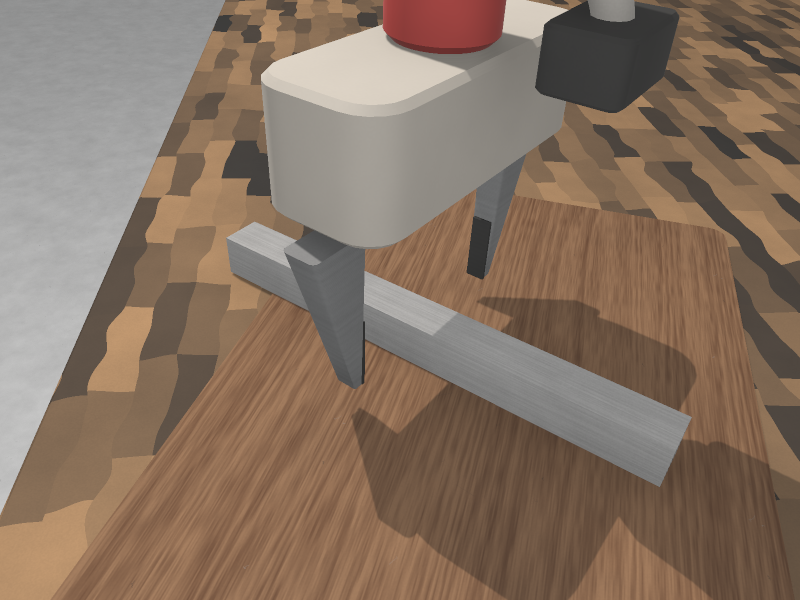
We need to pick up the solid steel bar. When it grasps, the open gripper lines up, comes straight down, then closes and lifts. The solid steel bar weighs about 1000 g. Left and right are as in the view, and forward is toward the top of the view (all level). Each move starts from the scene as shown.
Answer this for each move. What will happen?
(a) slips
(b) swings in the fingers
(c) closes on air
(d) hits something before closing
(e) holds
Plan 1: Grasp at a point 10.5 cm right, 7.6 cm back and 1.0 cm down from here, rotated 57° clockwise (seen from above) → a
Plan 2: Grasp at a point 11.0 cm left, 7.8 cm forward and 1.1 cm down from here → c
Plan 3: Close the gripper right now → e
